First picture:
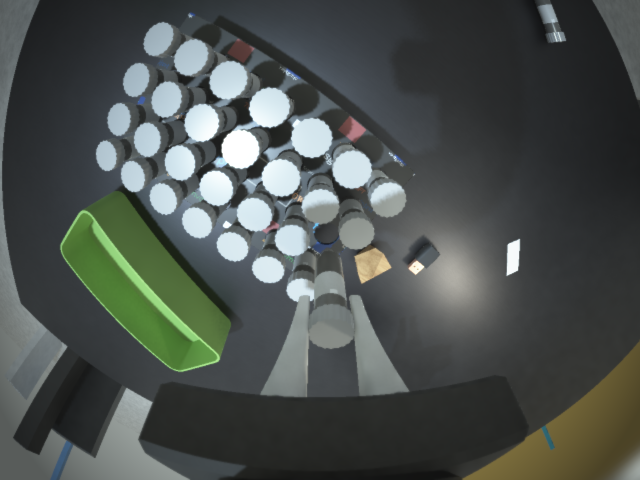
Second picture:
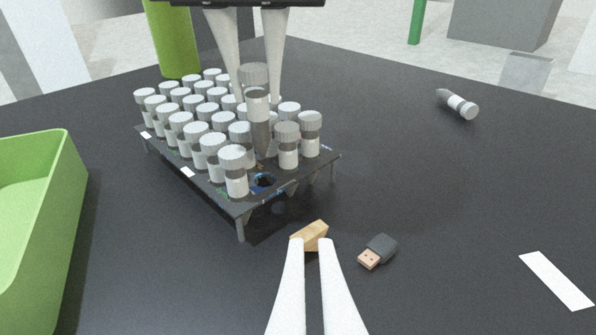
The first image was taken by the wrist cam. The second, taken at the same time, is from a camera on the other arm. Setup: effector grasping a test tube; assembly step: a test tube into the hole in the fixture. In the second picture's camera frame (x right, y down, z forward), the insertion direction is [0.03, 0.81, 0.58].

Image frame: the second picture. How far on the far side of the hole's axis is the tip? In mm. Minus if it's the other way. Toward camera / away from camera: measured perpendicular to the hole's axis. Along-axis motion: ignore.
-0.2
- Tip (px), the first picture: (327, 250)
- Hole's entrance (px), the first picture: (326, 234)
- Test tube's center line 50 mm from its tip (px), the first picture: (330, 299)
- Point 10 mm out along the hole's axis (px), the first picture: (326, 240)
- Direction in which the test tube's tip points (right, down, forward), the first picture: [0.00, -0.47, 0.88]
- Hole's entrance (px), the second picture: (265, 180)
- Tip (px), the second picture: (263, 157)
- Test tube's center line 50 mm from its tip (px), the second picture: (257, 100)
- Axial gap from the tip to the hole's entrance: 23.5 mm
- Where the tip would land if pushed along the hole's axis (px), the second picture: (265, 180)
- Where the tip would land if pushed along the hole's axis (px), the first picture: (326, 234)
